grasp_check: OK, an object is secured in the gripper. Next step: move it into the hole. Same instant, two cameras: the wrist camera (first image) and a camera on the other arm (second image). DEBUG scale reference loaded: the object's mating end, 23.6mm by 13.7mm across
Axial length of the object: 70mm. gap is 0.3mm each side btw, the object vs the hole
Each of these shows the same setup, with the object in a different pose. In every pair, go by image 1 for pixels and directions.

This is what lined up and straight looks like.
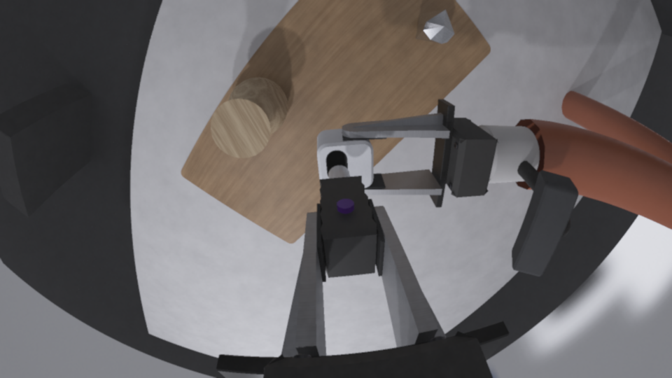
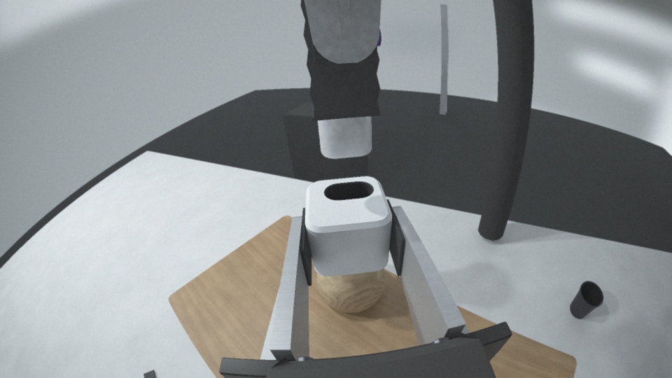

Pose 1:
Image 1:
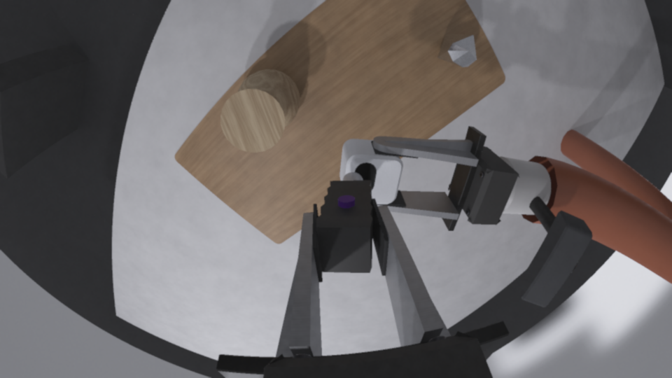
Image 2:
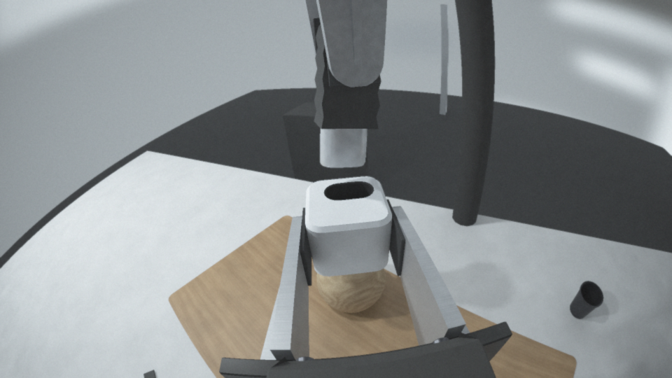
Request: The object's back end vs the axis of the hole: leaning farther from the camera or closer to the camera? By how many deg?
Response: 10.0 degrees closer

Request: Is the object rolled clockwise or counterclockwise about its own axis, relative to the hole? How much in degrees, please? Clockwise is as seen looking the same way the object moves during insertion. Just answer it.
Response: 8.7 degrees counterclockwise

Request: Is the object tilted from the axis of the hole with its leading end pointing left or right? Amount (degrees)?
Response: 7.5 degrees right

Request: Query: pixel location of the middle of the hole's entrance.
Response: (364, 178)

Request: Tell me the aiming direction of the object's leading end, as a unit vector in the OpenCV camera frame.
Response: [0.11, -0.39, 0.91]

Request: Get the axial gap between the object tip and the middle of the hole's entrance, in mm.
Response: 10.7

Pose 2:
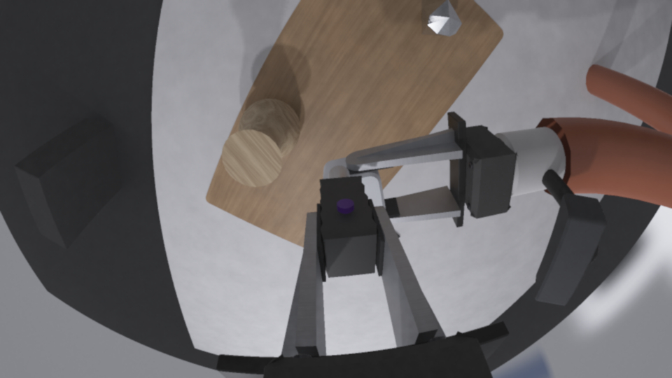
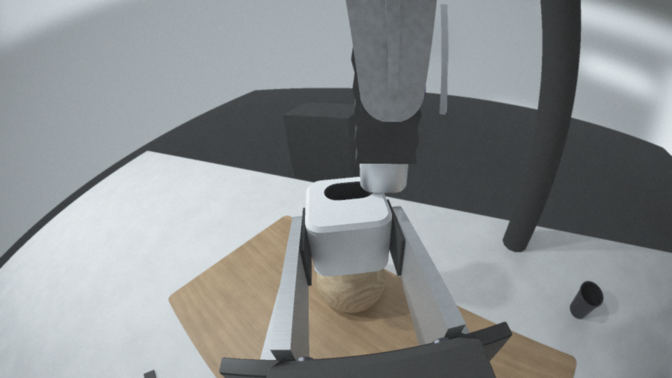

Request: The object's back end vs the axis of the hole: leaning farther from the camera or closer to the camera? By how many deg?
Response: 0.6 degrees closer

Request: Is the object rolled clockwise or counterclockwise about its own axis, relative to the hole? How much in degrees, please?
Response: 9.4 degrees clockwise

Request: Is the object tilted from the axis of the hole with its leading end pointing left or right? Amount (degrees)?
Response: 3.3 degrees left

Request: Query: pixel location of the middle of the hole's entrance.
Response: (345, 201)

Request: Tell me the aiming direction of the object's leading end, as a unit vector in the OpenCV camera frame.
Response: [-0.06, -0.51, 0.86]

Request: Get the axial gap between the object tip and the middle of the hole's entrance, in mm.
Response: 1.2

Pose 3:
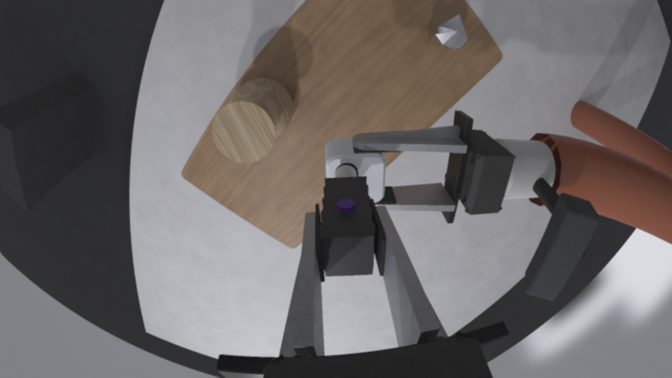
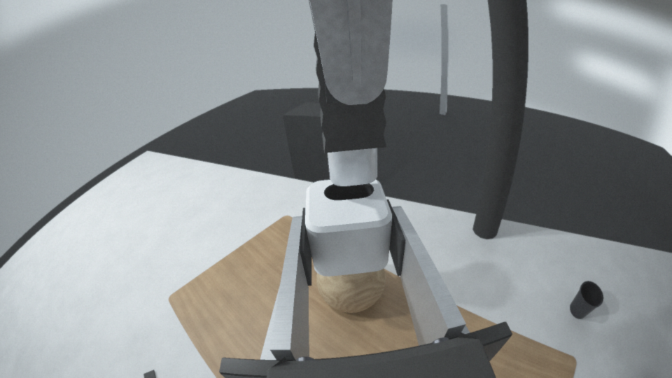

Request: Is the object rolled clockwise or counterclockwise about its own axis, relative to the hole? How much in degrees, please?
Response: 1.2 degrees counterclockwise

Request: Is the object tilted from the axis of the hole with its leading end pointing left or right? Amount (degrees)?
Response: 3.6 degrees right

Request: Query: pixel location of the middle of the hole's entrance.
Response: (346, 179)

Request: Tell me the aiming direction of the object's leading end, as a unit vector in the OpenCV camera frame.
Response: [0.02, -0.52, 0.86]

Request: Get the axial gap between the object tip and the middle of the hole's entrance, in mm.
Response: 6.1

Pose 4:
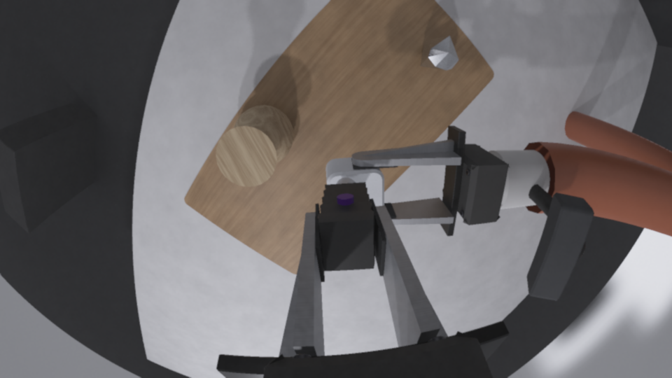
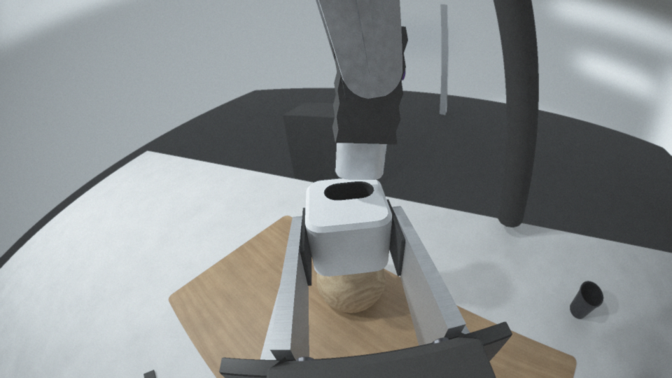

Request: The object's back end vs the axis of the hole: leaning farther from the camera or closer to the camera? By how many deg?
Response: 7.2 degrees closer

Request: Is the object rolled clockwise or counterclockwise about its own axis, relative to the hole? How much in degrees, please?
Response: 0.0 degrees

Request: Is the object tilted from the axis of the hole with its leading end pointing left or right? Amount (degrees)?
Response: 3.3 degrees right

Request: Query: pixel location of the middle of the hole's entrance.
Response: (347, 195)

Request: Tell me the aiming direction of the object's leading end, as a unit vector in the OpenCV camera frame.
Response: [0.03, -0.31, 0.95]

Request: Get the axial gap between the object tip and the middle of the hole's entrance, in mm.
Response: 8.4

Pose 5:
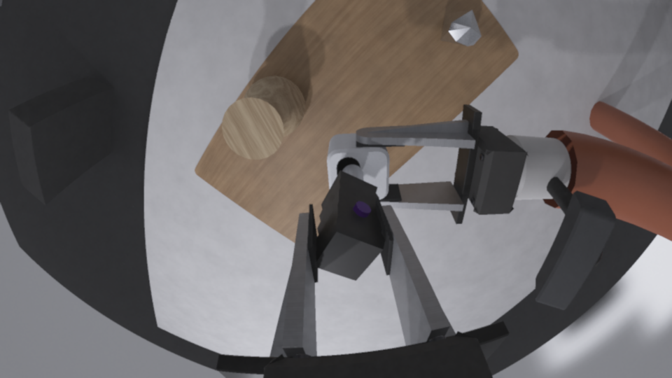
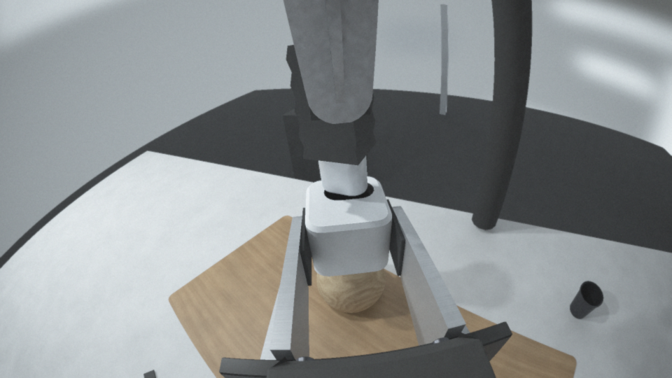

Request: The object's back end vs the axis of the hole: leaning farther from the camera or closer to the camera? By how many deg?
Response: 1.9 degrees farther

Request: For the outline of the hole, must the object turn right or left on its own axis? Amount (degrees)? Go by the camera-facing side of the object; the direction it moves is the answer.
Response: 29.4 degrees left

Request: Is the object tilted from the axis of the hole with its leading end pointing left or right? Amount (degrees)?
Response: 1.4 degrees right

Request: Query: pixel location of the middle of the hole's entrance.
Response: (348, 174)

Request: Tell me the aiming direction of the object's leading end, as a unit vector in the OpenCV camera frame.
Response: [0.05, -0.53, 0.84]

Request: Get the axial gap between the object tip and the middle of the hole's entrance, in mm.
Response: 2.4
